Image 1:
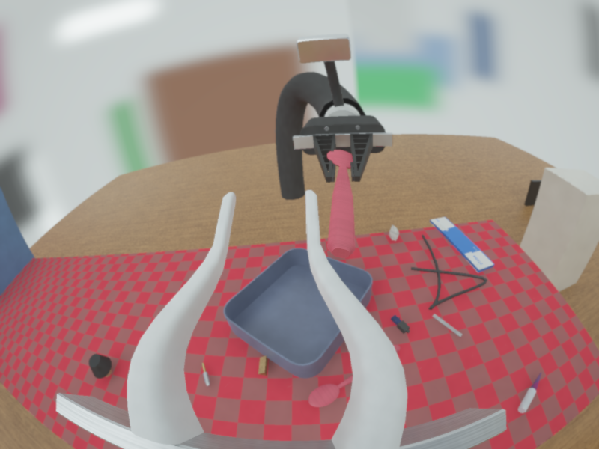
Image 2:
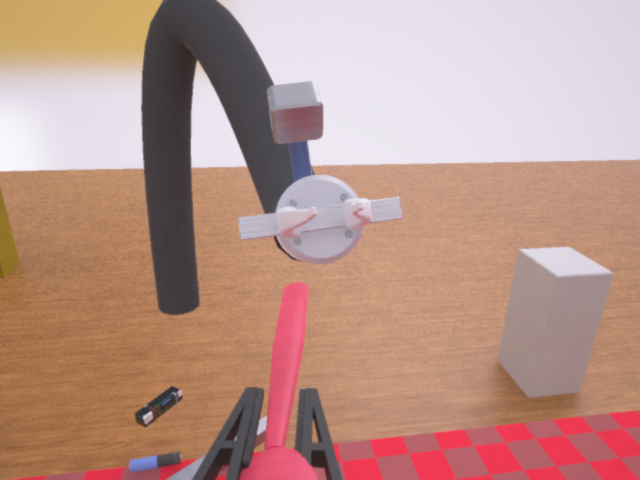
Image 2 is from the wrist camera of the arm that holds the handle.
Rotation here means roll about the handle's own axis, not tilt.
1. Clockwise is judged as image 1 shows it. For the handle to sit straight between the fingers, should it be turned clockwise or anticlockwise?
Anticlockwise
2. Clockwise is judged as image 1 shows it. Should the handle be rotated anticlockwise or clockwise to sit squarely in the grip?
Anticlockwise
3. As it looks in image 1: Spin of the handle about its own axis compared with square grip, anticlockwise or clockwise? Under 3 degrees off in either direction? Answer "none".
Clockwise
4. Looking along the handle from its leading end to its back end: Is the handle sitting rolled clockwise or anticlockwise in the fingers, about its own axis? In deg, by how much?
17 degrees clockwise
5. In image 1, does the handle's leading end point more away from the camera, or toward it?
Toward
